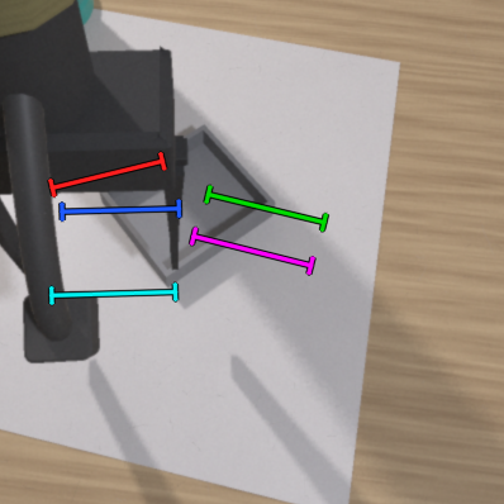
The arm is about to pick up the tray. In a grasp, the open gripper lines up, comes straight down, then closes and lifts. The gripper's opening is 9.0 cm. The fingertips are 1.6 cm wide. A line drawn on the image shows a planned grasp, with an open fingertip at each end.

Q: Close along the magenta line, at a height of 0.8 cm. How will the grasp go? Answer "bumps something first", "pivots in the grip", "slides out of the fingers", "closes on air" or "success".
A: success
